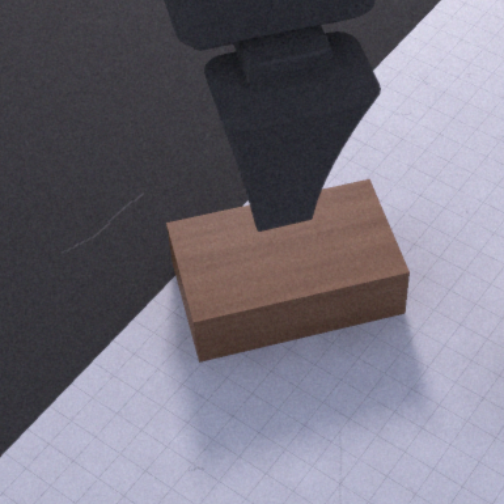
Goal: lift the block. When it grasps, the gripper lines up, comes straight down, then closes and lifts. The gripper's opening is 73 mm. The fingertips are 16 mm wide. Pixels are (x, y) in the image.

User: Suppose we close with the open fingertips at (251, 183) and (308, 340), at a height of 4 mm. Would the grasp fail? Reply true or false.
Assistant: false
